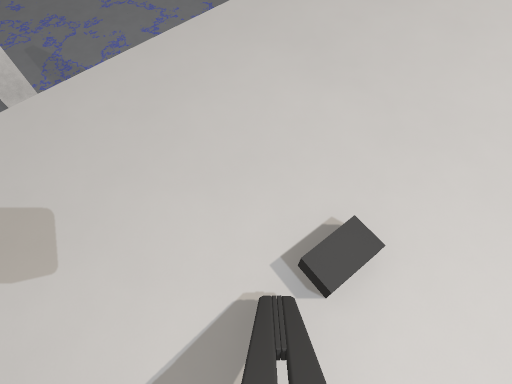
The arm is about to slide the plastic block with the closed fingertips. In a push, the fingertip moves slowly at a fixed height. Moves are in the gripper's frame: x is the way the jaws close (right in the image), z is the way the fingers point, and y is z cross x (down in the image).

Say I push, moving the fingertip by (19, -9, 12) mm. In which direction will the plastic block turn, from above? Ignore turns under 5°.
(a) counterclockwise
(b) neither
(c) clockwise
b

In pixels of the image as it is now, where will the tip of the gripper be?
(315, 269)

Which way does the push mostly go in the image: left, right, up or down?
right

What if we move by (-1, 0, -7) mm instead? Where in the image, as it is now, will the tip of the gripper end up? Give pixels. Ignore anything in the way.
(274, 310)
